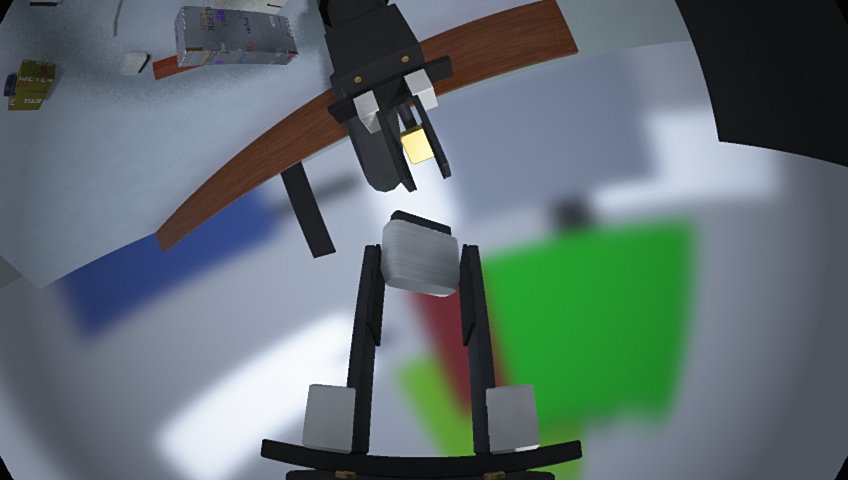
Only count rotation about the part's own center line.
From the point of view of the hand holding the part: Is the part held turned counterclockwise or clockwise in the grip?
clockwise
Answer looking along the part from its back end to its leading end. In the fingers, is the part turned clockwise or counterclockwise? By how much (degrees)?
30° clockwise
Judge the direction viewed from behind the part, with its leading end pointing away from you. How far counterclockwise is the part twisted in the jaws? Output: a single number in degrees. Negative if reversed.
-30
